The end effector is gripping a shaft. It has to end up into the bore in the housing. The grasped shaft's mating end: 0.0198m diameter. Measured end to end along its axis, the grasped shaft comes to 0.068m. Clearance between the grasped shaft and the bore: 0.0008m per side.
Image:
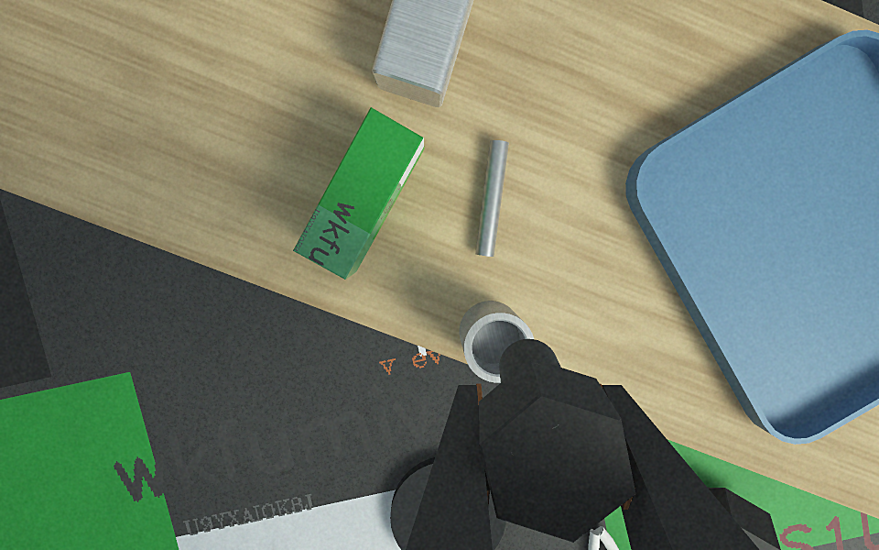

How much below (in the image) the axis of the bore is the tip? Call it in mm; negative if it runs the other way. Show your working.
Tip at x=528, y=367, bore at x=499, y=348
Gap along the axis ≈ 28.9 mm
Pushed straight in, it lands at x=514, y=347
Its miss has a component of 0.3 px up in the image
Scale that way ≈ 2.52 px/mm
Offset = 0.3 / 2.52 = 0.1 mm
Answer: -0.1
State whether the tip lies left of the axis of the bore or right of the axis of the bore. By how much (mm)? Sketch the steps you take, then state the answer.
Tip at x=528, y=367, bore at x=499, y=348
Gap along the axis ≈ 28.9 mm
Pushed straight in, it lands at x=514, y=347
Its miss has a component of 15.3 px right
Scale that way ≈ 2.56 px/mm
Offset = 15.3 / 2.56 = 6.0 mm
Answer: 6.0 mm right
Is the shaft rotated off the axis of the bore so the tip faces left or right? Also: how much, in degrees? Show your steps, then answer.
Tip at x=528, y=367
50 mm back along its center line: x=546, y=432
If it were straight, that would be at x=565, y=421
The difference has a component of 18.4 px left
At about 4.04 px/mm, that's 18.4 / 4.04 = 4.6 mm
Its back end leans asin(4.6 / 50) = 5° that way, so its tip points right
Answer: 5° right
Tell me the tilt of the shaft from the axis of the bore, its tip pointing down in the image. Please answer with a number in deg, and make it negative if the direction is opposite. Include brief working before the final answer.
Tip at x=528, y=367
50 mm back along its center line: x=546, y=432
If it were straight, that would be at x=565, y=421
The difference has a component of 11.7 px down in the image
At about 3.94 px/mm, that's 11.7 / 3.94 = 3.0 mm
Its back end leans asin(3.0 / 50) = 3° that way, so its tip points up in the image
Answer: -3
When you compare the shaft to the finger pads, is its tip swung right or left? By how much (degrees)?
4° right
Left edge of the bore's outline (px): x=472, y=348
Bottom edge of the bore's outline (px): x=499, y=375
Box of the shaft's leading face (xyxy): [499, 338, 558, 395]
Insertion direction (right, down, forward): [-0.02, -0.10, 1.00]
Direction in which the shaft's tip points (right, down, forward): [0.07, -0.15, 0.99]
